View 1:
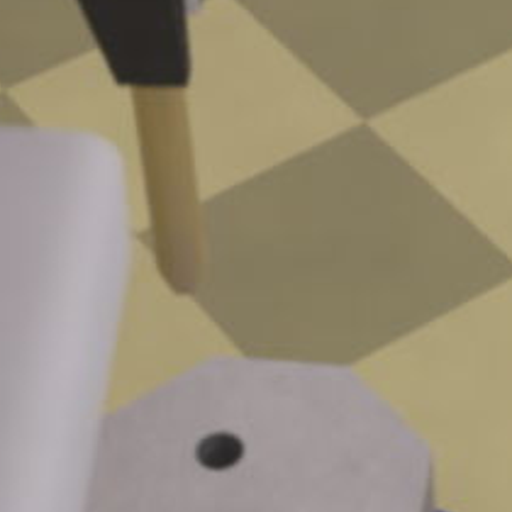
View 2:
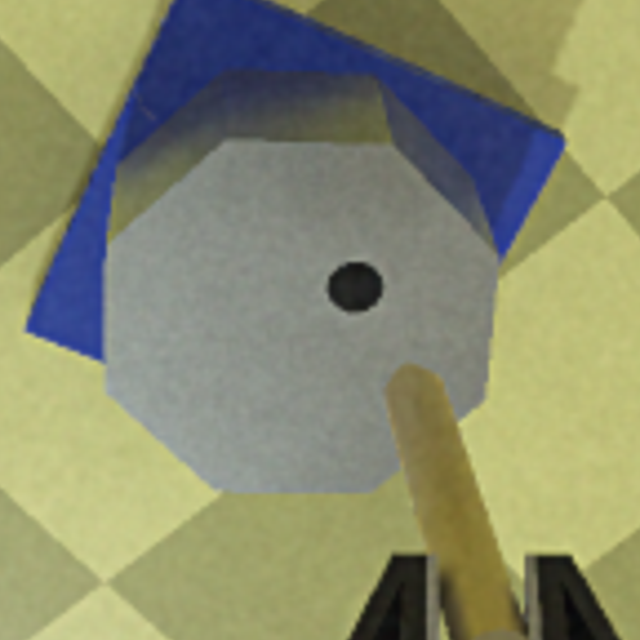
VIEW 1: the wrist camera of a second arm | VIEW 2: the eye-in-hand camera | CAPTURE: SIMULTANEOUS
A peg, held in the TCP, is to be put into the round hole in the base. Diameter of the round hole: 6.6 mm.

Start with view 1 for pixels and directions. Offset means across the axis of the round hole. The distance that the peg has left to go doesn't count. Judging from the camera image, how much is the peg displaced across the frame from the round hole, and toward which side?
1.3 mm toward the left

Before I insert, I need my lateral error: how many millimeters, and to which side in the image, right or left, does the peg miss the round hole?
1.3 mm, left

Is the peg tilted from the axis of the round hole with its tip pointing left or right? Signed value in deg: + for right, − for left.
-1

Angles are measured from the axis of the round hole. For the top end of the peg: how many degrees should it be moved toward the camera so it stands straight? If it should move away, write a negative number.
+2°

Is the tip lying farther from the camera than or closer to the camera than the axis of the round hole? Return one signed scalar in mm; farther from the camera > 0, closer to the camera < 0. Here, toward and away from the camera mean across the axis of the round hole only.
+4.0

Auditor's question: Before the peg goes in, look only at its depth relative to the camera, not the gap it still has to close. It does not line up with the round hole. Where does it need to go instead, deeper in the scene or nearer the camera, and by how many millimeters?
Nearer the camera, 4.0 mm

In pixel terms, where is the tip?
(184, 285)

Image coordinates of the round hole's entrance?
(219, 451)

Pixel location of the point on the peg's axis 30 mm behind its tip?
(159, 98)

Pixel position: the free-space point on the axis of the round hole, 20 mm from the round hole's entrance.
(204, 347)

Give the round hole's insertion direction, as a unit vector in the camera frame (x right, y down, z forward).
[0.02, 0.73, 0.68]

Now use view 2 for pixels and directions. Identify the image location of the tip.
(409, 378)

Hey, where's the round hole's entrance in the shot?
(355, 287)

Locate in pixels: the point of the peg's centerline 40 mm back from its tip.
(476, 597)

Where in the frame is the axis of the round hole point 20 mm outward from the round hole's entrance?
(368, 365)

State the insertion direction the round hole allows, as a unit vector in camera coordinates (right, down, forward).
[-0.13, -0.37, 0.92]

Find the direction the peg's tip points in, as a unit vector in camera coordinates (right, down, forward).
[-0.17, -0.37, 0.91]

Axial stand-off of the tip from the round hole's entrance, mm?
27.5 mm

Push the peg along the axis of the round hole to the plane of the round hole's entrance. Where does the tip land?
(386, 268)

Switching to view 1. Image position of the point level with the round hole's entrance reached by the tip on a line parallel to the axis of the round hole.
(206, 429)
